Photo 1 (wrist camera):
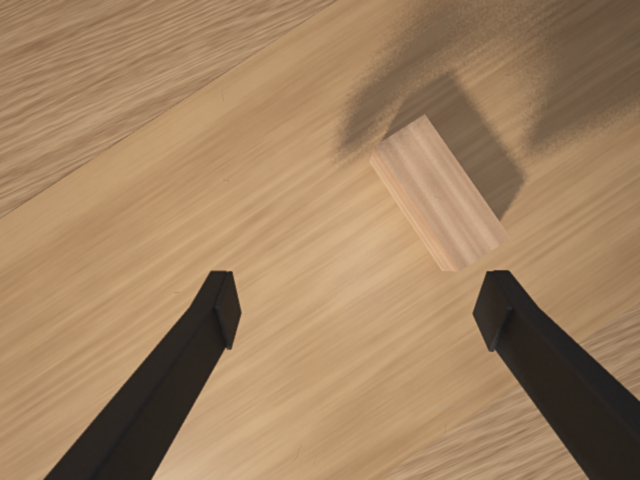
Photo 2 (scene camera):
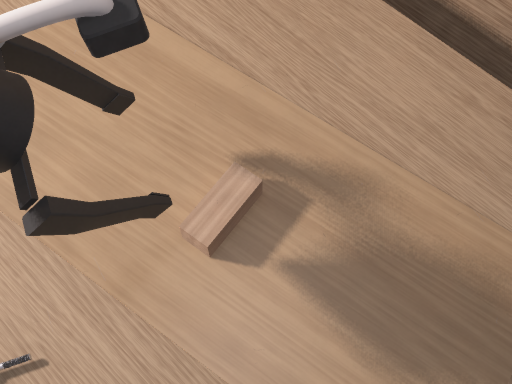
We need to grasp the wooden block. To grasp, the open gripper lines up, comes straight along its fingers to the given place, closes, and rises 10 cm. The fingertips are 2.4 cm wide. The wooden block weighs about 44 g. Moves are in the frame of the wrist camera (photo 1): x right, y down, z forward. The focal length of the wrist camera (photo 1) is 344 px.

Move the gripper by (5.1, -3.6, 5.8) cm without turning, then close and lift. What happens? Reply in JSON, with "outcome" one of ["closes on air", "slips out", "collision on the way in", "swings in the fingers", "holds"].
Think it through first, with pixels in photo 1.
Open fingertips: (349, 215) and (520, 214)
Their height above the table: 1.4 cm
Way in: clear.
The fingers overlap it by 2.9 cm from their tips.
Width at the pads: 4.7 cm
Once gripped, the pads press on it head-on.
Weight: about 44 g
Center of mass: (433, 196)
The pads can hold that.
Answer: {"outcome": "holds"}

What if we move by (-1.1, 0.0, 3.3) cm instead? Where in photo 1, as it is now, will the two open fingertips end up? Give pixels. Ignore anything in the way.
(231, 282) and (425, 282)

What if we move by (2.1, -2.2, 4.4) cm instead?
(297, 239) and (480, 238)

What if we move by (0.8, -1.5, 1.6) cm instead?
(263, 255) and (479, 254)

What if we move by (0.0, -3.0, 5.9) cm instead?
(261, 225) and (431, 224)

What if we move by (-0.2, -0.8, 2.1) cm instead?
(244, 268) and (452, 268)

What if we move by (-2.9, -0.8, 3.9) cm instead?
(200, 266) and (387, 265)

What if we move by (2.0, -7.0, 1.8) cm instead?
(290, 134) and (504, 131)
